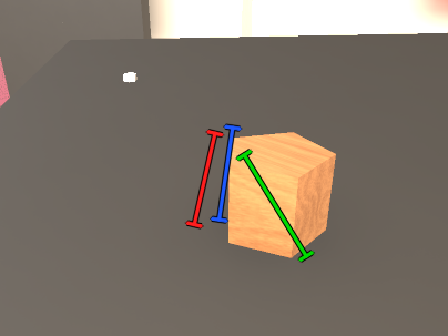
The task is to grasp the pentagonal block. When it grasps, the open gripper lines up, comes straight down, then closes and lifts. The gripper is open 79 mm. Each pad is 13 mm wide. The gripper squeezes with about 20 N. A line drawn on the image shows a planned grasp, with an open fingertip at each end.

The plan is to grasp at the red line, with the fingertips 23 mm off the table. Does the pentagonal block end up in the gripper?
No.
